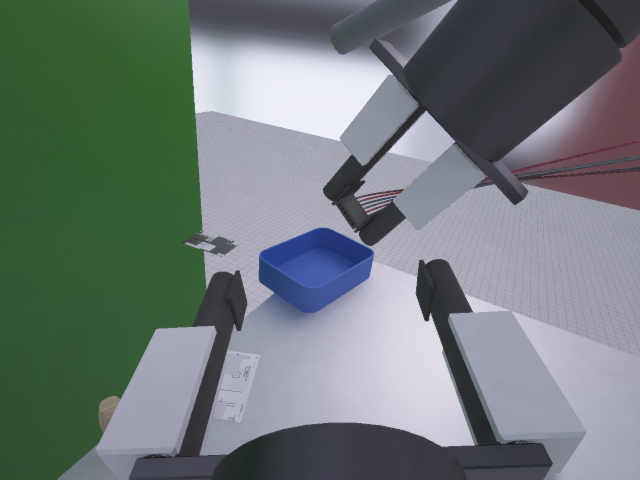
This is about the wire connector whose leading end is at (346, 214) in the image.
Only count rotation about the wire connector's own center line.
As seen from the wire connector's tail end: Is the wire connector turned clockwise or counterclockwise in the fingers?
counterclockwise
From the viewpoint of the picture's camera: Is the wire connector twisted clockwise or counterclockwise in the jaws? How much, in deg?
clockwise, 6 degrees
